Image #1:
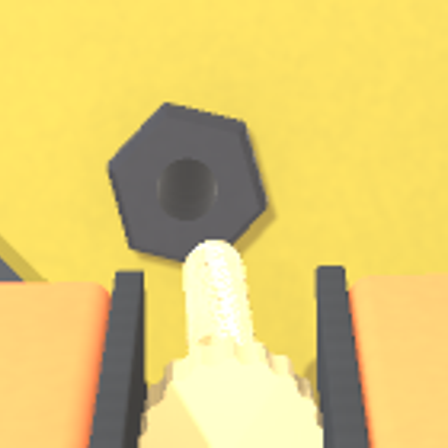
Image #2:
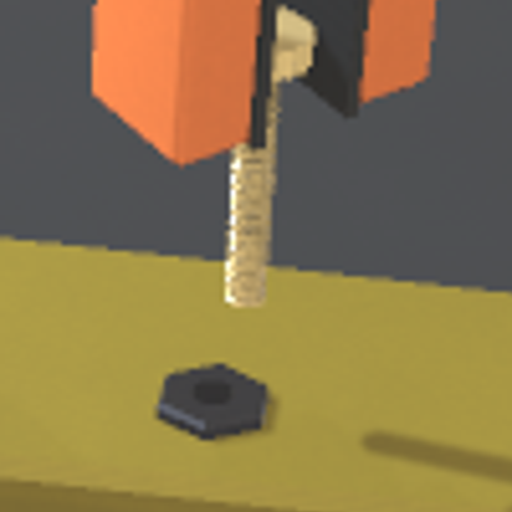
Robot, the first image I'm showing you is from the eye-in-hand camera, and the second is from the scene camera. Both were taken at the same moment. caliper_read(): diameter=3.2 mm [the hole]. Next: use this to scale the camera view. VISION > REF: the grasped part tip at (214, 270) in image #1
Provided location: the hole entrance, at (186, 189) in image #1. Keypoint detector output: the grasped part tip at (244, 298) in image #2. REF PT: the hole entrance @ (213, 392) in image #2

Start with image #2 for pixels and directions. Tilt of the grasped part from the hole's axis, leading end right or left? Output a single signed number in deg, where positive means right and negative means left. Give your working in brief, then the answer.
Leading end at (244, 298)
10 mm back along its center line: (253, 176)
If it were straight, that would be at (248, 178)
The difference has a component of 4.2 px right
At about 14.21 px/mm, that's 4.2 / 14.21 = 0.3 mm
Its back end leans asin(0.3 / 10) = 2° that way, so its leading end points left
Final answer: -2
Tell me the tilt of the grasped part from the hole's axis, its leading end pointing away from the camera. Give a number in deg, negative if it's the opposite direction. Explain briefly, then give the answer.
If it were straight, the grasped part would be seen about 57° from end-on
It's seen about 59° from end-on
Its back end leans 59 - 57 = 2° away from the camera, so its leading end points towards the camera
Final answer: -2
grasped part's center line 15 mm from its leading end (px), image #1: (225, 389)
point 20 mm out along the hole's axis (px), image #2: (219, 156)
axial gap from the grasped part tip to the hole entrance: 8.5 mm
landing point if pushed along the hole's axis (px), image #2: (241, 395)
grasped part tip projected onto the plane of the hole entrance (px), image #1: (215, 217)
